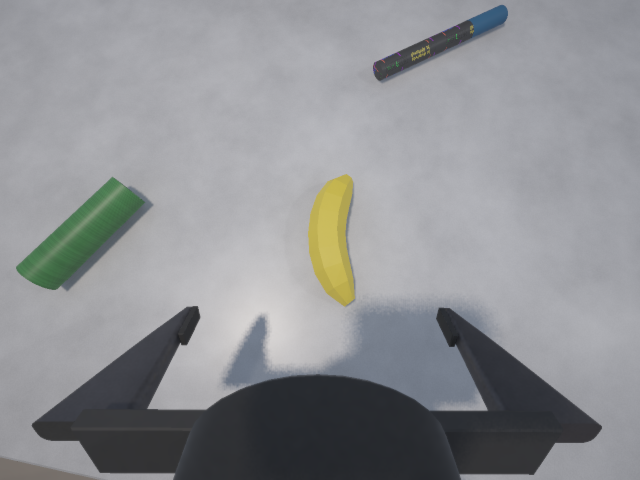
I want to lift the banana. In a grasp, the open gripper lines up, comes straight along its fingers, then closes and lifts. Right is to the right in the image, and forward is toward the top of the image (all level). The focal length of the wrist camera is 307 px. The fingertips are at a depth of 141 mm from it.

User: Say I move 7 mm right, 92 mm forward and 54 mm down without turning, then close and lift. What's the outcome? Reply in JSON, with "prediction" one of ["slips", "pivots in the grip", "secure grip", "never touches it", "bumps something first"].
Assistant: {"prediction": "never touches it"}

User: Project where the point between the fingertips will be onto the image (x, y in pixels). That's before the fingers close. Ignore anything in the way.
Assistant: [328, 183]

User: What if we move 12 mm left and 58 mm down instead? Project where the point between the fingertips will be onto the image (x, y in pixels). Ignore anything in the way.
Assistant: [299, 316]

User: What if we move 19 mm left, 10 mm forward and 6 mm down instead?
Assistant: [280, 290]
